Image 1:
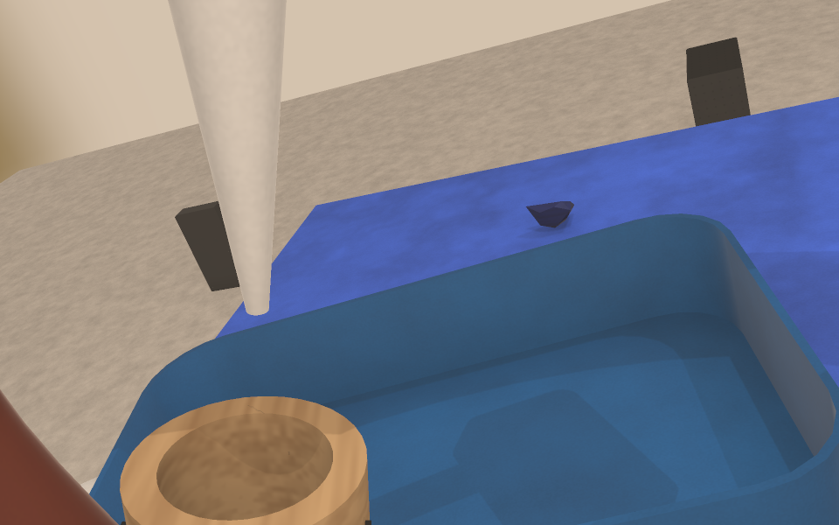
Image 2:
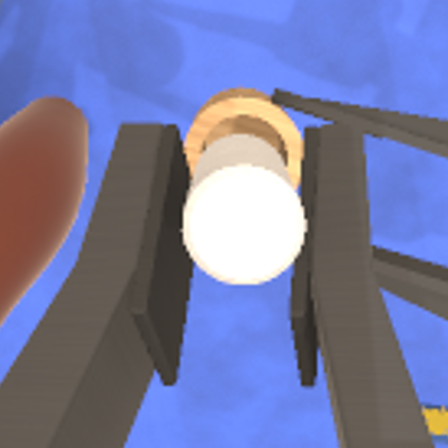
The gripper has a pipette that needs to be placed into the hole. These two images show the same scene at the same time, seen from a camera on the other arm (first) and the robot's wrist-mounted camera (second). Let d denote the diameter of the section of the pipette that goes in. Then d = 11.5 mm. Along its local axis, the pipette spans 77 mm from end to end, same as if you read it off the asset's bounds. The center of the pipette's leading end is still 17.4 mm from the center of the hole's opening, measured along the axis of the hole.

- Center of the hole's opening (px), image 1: [246, 462]
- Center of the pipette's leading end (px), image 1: [257, 310]
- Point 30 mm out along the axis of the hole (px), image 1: [217, 201]
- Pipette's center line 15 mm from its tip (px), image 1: [244, 170]
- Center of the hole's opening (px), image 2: [244, 158]
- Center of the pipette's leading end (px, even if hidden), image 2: [238, 154]
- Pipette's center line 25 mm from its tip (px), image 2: [240, 171]
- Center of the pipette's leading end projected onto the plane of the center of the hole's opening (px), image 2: [238, 144]
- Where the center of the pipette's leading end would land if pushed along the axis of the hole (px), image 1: [270, 450]
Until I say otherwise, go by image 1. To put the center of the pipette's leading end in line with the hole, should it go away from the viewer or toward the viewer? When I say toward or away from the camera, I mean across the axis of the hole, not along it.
Toward
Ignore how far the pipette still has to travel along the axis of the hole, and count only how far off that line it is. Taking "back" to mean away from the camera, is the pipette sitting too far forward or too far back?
too far back
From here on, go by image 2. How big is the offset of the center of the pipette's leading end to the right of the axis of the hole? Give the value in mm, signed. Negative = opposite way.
-1.2
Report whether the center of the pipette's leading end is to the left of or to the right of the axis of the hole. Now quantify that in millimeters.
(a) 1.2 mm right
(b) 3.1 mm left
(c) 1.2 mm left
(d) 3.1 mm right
c
